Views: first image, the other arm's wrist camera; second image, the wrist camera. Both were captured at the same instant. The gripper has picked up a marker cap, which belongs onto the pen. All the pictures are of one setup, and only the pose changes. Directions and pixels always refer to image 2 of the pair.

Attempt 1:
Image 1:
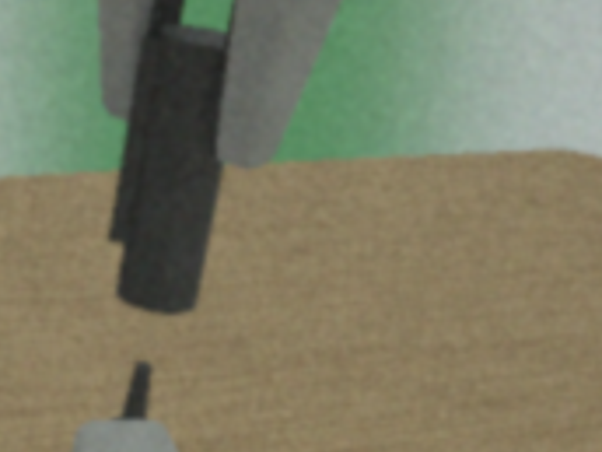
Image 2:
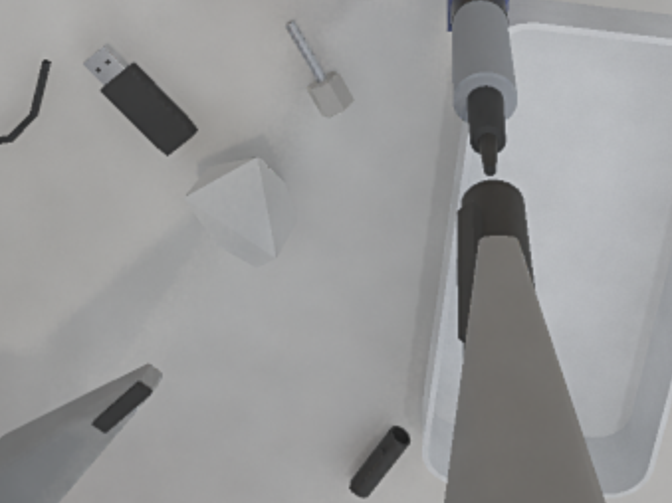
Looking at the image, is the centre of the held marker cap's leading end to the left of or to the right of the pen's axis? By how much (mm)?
0.0 mm
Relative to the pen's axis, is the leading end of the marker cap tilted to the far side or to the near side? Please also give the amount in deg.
0 deg
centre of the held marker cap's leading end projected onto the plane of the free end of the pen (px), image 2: (490, 171)
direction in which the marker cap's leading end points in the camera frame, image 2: [0.00, -0.49, 0.87]

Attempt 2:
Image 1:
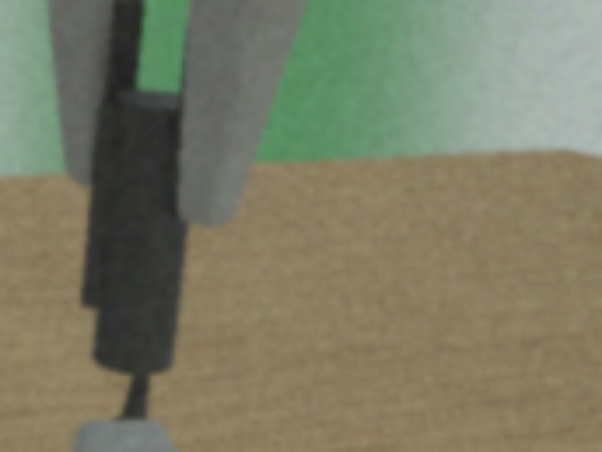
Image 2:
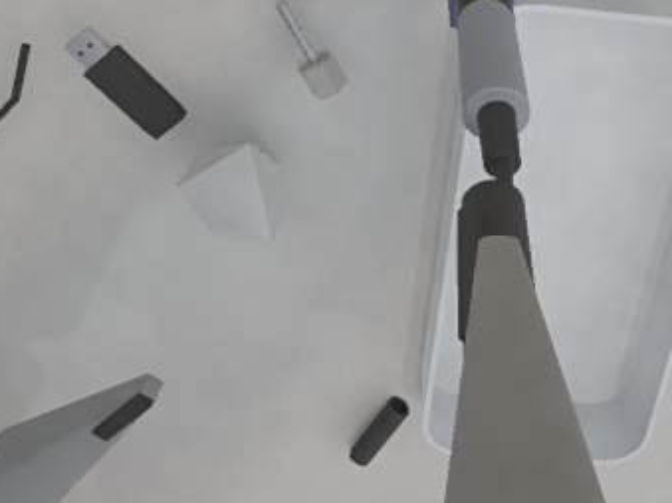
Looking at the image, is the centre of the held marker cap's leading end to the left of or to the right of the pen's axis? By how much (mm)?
2.6 mm left
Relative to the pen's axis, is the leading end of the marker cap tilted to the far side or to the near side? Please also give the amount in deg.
4 deg to the far side
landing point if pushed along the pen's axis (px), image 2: (492, 200)
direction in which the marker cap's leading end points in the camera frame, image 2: [0.00, -0.49, 0.87]
